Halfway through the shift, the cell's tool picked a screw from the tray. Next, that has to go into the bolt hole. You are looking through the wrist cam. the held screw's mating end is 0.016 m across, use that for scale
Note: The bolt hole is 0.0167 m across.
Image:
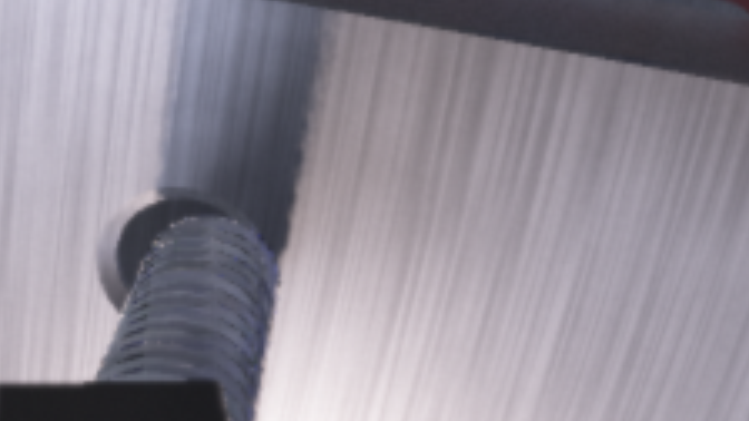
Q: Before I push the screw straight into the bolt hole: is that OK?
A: Not yet. Swing the screw's back end 3° to the left, pivoting on its tip. Shift the screw 3.4 mm to the left and 2.3 mm away from the viewer. Then push it straight in.
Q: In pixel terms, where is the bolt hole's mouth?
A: (182, 268)
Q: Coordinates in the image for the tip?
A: (211, 275)
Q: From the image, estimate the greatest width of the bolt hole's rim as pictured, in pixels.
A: 143 px
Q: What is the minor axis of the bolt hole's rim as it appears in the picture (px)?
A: 124 px
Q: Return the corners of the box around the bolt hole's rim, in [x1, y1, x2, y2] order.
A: [112, 203, 253, 330]
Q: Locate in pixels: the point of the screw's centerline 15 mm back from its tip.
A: (192, 343)
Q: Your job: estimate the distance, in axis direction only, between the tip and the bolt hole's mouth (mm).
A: 2.9 mm
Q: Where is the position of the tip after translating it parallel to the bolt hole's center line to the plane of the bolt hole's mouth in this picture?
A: (216, 263)
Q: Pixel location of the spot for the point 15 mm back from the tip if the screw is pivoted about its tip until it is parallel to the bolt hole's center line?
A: (185, 342)
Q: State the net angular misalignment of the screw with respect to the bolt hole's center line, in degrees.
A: 3°
